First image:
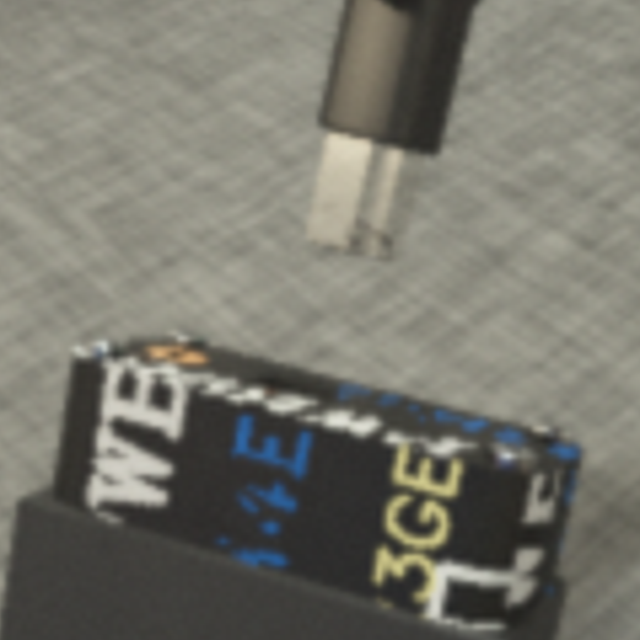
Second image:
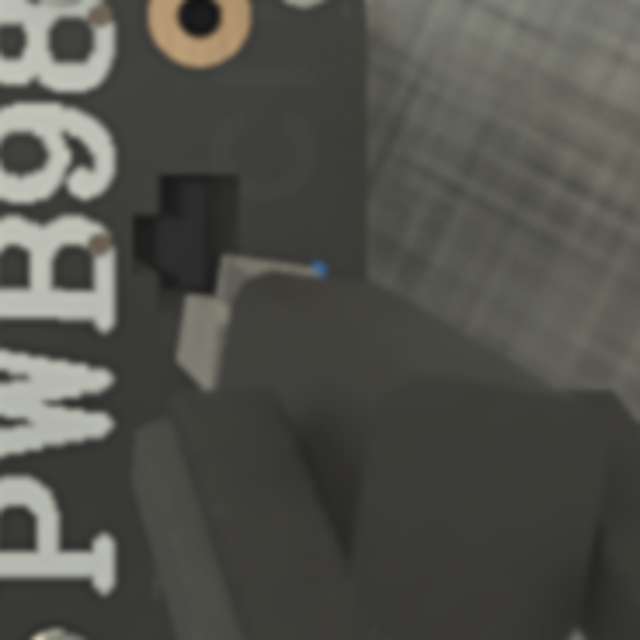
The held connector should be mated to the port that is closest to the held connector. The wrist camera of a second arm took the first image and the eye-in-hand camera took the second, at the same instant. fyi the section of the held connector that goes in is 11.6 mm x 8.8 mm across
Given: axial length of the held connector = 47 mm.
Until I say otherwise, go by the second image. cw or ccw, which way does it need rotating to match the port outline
ccw

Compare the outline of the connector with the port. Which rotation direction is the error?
Clockwise

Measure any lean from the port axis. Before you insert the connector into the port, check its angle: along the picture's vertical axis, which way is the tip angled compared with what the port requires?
Up

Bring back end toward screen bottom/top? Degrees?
Toward screen top, 2°

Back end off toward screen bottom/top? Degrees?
Toward screen bottom, 2°

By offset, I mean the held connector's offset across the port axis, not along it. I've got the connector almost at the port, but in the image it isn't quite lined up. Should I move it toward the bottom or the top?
top
